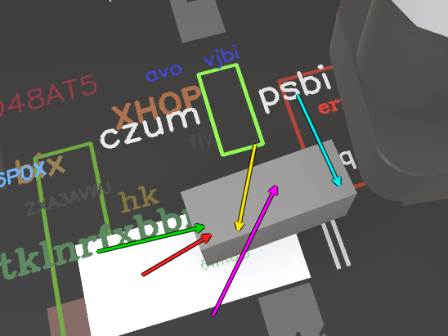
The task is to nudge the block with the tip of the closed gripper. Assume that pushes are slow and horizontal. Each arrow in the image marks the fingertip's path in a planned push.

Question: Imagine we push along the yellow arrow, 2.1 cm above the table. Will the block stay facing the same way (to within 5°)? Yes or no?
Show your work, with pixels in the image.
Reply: The push goes from [255, 145] to [238, 229].
In the image, it goes mostly down.
The center of mass is at [267, 204].
The push's line passes left of the center of mass.
Pushing down, left of the center of mass, turns it counterclockwise.
Answer: No
